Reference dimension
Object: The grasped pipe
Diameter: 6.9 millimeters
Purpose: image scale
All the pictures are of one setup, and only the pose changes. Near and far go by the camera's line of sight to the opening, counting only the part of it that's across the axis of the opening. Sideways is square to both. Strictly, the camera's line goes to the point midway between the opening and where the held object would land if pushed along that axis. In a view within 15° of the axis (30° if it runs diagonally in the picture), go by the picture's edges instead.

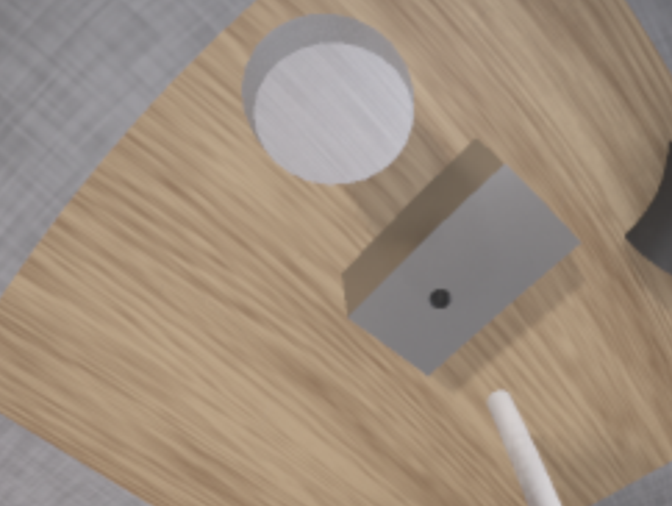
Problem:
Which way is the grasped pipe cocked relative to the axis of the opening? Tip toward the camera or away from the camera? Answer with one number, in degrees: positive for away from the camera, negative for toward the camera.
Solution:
3
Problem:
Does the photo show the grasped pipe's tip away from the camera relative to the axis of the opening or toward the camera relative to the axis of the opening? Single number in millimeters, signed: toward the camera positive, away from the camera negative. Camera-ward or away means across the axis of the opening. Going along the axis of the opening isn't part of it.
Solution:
0.9
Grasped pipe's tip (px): (499, 401)
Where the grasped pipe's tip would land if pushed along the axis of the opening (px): (453, 291)
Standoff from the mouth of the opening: 67.4 mm

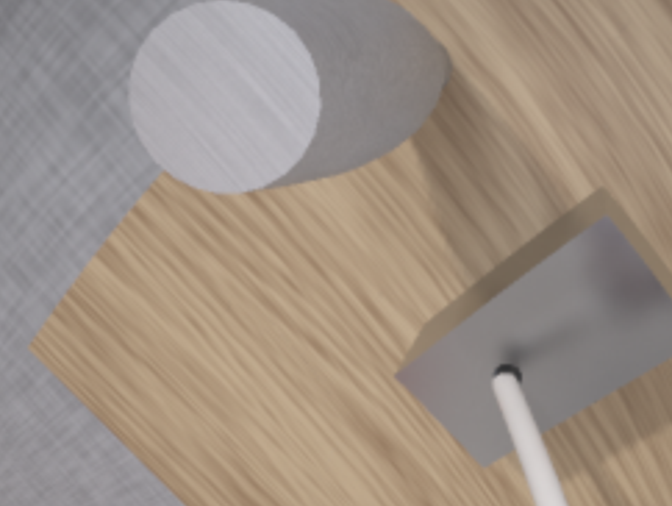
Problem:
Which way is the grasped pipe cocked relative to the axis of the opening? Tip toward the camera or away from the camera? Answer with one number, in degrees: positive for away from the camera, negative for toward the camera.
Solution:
-2
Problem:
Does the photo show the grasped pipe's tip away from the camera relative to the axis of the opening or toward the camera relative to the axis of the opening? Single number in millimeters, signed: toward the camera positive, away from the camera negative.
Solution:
2.5
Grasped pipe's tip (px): (504, 383)
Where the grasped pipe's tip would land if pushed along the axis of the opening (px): (508, 368)
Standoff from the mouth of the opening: 9.1 mm

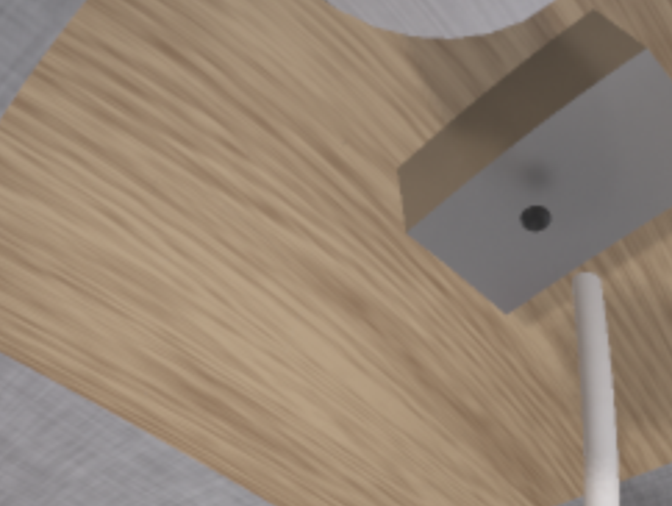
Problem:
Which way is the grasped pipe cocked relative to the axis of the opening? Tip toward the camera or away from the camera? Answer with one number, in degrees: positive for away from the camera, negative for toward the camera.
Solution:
-10
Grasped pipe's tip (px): (586, 281)
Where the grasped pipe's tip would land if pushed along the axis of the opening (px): (560, 223)
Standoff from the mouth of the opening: 26.3 mm

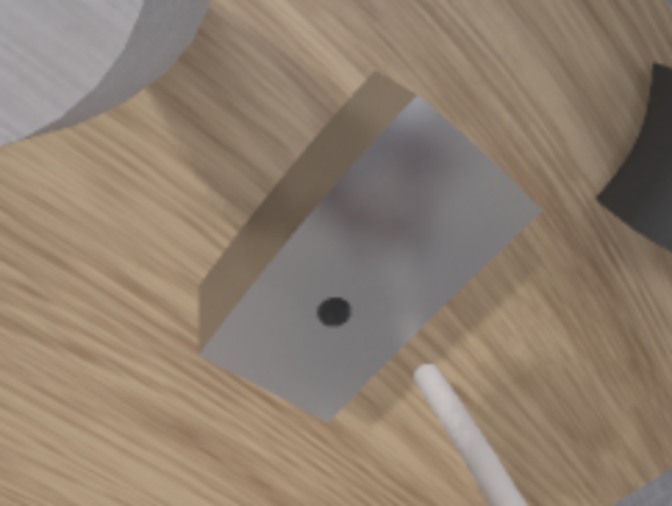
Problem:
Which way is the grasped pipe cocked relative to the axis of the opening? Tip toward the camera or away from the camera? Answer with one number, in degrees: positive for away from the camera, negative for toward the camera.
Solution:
-4
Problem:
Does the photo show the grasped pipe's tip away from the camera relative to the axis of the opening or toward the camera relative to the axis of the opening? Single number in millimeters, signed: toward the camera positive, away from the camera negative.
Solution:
-25.5
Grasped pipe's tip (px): (426, 374)
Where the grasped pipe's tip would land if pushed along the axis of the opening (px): (424, 369)
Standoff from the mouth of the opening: 2.2 mm

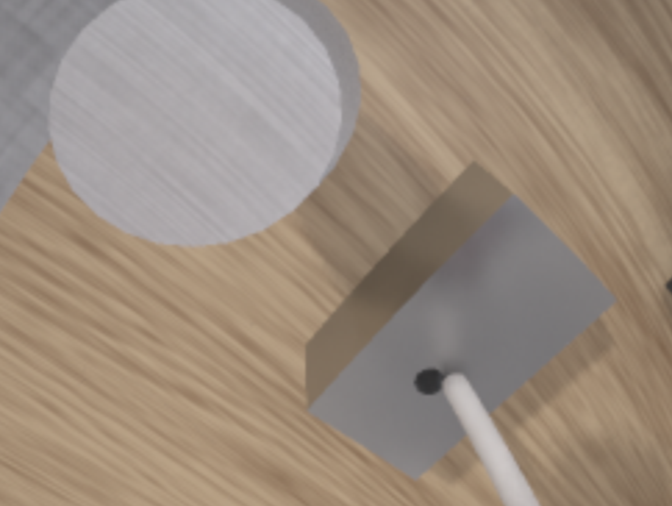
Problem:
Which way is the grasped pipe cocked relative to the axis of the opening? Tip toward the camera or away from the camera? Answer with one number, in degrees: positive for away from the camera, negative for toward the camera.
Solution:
-6
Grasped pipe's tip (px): (454, 384)
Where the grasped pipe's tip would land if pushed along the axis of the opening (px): (453, 380)
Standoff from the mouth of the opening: 2.0 mm

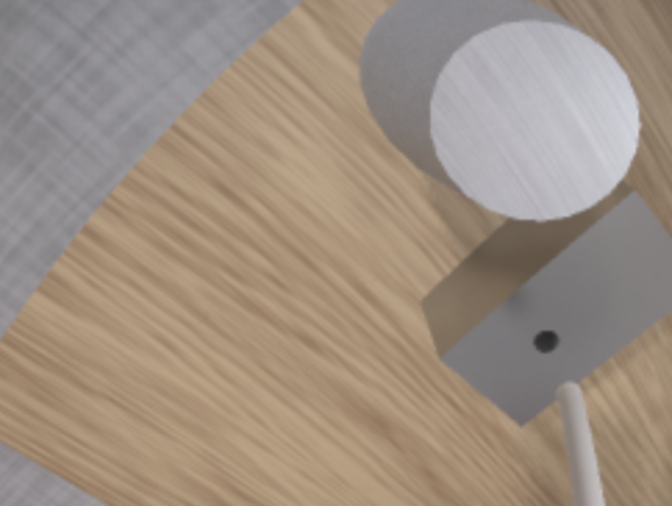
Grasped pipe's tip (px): (569, 392)
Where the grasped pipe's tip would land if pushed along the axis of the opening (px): (541, 341)
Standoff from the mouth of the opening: 27.4 mm

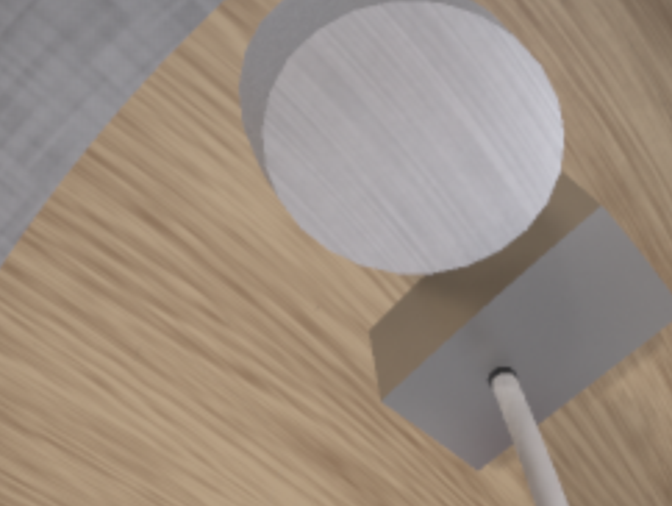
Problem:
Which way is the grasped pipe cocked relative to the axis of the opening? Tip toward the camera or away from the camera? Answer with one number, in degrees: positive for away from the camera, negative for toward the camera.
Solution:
0
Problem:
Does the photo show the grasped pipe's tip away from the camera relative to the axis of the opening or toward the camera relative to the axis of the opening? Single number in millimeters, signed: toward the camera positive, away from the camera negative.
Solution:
0.0
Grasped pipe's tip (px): (504, 383)
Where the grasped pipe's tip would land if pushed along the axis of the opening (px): (502, 378)
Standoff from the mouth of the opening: 2.4 mm

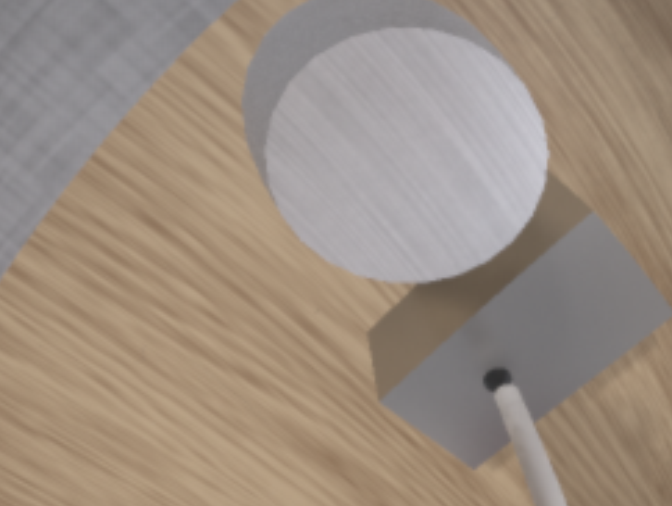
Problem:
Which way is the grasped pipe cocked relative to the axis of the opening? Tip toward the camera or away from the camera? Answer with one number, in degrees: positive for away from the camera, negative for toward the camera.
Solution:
3
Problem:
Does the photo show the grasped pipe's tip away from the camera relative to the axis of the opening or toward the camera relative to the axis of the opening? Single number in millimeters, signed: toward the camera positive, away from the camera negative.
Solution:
-1.3
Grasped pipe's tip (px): (507, 395)
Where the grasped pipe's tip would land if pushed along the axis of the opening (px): (501, 382)
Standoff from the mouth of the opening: 6.2 mm
